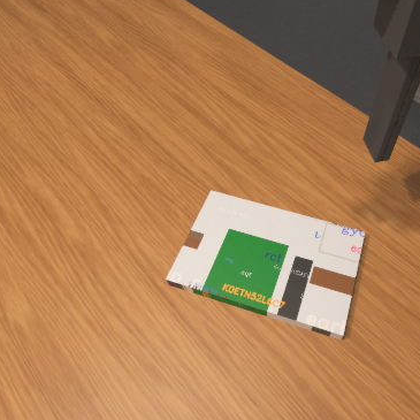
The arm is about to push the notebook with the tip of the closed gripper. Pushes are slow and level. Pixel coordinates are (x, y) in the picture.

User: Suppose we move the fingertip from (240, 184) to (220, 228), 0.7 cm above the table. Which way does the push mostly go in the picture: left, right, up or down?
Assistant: down

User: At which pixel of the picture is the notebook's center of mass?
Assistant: (269, 257)

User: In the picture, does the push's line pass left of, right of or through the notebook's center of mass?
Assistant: Left of it

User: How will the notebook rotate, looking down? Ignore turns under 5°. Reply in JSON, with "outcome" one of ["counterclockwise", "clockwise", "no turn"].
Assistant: {"outcome": "counterclockwise"}
